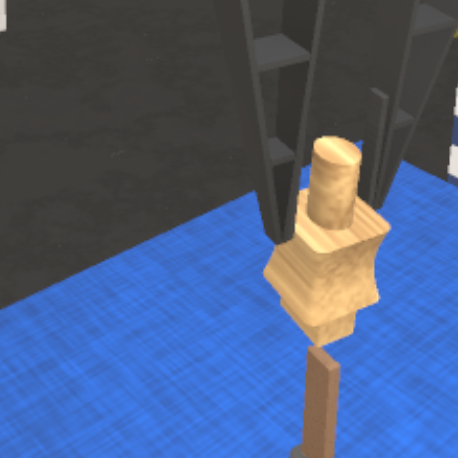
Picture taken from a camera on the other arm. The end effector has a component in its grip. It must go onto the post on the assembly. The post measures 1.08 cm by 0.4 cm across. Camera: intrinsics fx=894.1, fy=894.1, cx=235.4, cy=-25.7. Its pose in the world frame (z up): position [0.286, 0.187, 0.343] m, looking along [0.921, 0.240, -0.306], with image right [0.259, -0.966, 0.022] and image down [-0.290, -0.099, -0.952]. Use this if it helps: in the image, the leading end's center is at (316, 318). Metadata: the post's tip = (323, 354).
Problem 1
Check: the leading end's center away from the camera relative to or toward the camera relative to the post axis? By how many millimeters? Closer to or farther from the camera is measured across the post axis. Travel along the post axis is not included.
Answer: 3.4 mm away
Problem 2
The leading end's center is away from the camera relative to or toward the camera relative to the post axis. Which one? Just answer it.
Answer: away
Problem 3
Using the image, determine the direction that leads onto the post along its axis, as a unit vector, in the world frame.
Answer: [0.00, 0.00, -1.00]
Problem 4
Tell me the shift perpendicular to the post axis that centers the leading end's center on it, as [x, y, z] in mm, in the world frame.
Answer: [-3.0, -3.3, 0.0]
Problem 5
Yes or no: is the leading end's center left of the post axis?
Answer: yes
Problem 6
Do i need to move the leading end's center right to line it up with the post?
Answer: yes
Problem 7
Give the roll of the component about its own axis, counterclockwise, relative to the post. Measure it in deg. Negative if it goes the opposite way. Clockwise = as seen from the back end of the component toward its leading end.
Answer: -2
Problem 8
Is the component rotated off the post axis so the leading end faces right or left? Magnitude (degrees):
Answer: 3° left
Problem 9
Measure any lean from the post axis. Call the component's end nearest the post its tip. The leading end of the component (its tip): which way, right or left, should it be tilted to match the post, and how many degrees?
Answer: Right, 3°
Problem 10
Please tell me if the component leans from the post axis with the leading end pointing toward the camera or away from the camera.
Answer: away
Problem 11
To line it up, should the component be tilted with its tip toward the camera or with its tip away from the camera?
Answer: Tilt it 3° with its tip toward the camera.
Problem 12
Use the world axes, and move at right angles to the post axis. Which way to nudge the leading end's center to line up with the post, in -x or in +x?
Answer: -x
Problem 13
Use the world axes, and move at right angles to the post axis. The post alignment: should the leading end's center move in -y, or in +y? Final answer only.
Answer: -y
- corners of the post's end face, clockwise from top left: (307, 345), (317, 341), (340, 363), (329, 367)
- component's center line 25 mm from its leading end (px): (324, 249)
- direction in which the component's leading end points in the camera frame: [-0.07, 0.93, 0.36]
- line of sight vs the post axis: 50°
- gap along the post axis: 9.6 mm
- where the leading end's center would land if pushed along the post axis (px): (314, 345)
